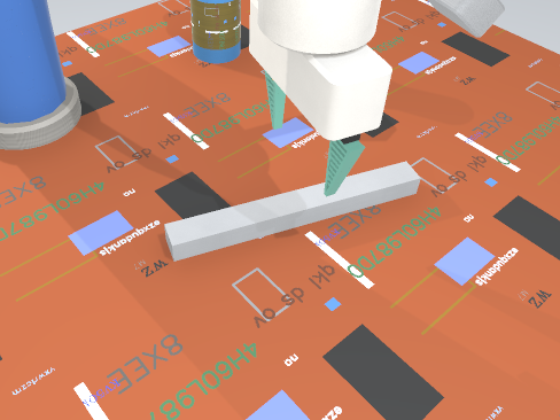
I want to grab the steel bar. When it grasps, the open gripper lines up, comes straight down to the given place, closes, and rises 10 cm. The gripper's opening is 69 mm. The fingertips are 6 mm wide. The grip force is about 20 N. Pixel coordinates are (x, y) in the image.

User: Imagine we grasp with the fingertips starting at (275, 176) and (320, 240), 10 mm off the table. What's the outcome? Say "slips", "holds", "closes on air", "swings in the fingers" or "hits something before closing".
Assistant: holds
